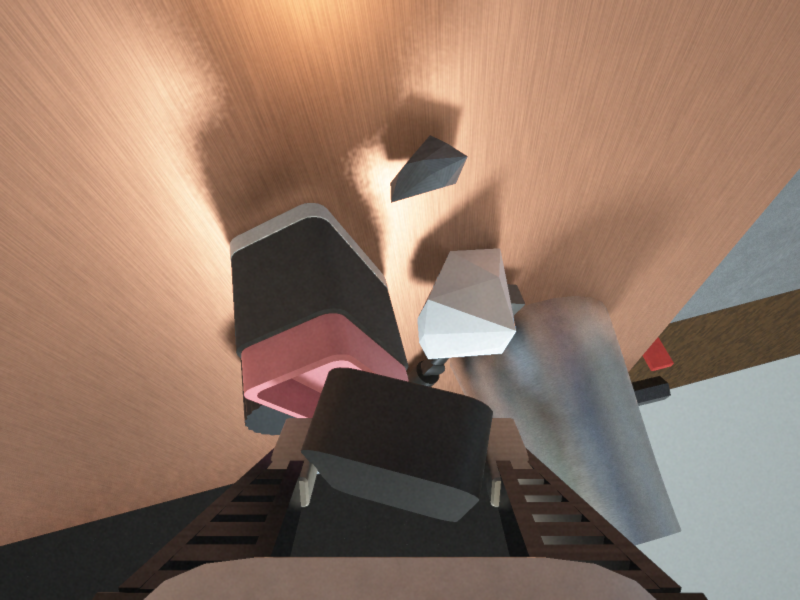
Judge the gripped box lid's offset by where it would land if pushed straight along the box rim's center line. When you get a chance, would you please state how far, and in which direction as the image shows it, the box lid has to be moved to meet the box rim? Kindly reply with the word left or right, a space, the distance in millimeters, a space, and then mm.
left 16.8 mm
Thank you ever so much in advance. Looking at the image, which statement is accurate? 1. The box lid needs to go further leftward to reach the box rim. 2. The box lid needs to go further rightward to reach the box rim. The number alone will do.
1
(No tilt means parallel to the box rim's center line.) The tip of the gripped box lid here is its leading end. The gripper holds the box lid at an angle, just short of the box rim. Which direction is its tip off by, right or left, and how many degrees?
Right, 28 degrees
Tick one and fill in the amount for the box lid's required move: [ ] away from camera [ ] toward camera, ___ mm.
Away from camera, 13.6 mm
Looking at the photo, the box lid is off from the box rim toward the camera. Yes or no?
Yes
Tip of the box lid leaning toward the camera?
Yes
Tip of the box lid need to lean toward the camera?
No
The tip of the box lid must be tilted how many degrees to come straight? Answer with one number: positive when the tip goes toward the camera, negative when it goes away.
-2°
